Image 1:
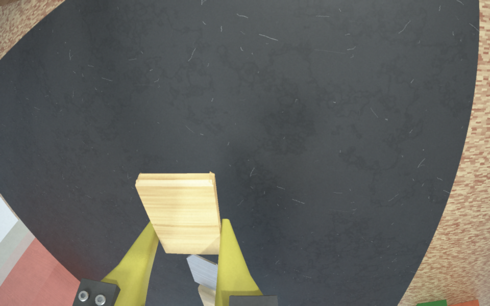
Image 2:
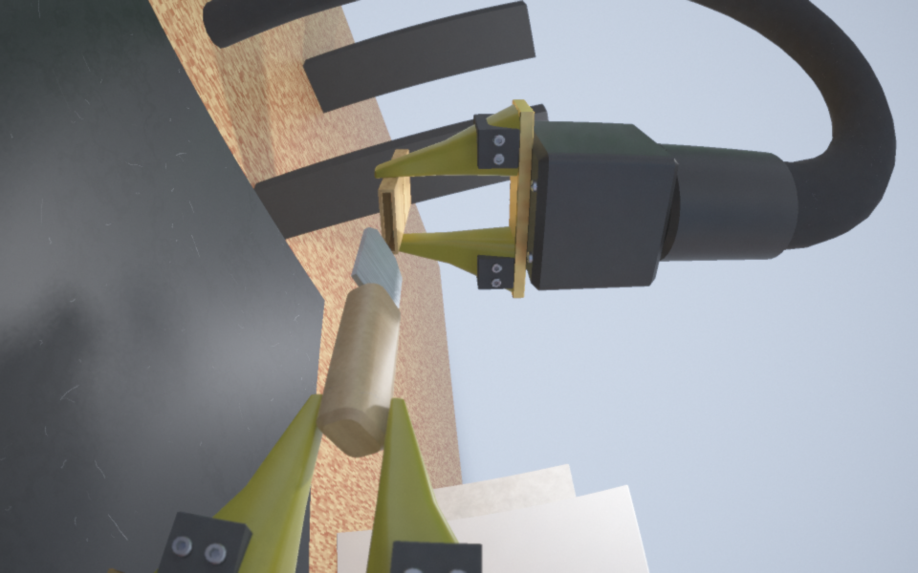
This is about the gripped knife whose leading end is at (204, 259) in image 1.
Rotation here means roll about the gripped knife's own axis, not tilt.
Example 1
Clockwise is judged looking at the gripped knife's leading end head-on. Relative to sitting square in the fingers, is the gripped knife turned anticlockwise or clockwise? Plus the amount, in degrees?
26° clockwise
